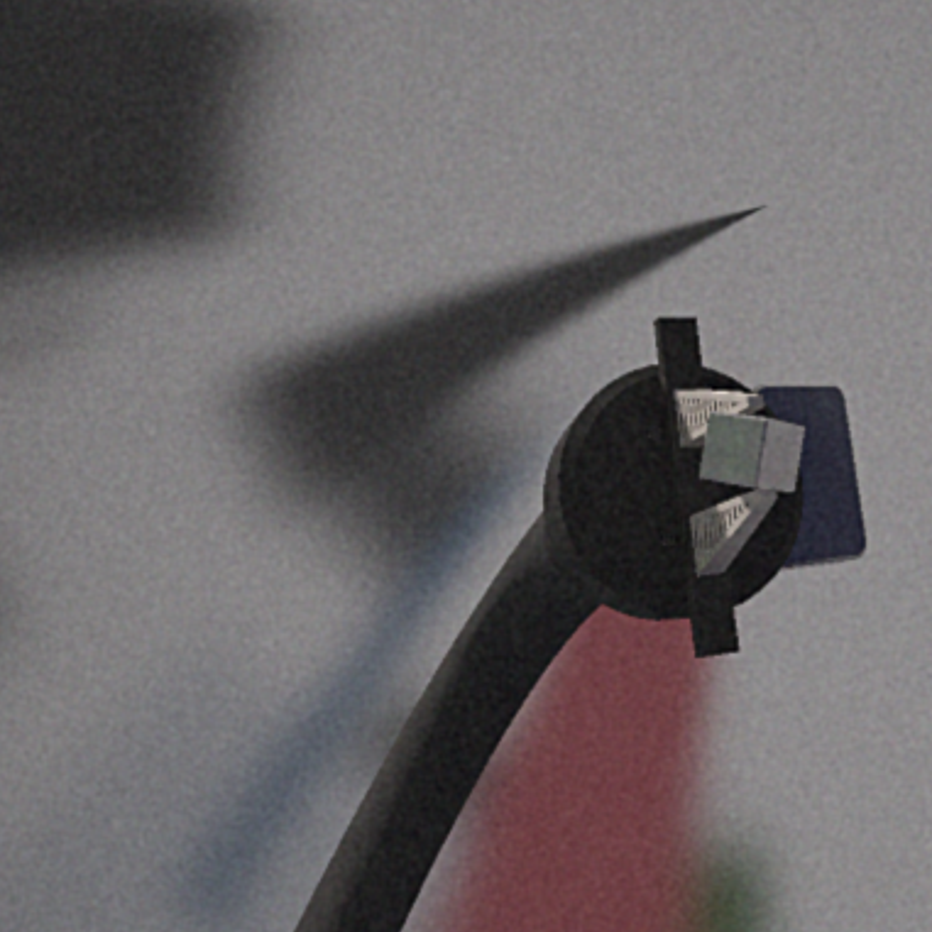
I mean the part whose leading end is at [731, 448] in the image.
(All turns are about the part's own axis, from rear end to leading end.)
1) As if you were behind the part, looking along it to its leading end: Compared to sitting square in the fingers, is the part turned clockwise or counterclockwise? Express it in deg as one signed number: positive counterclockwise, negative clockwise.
+19
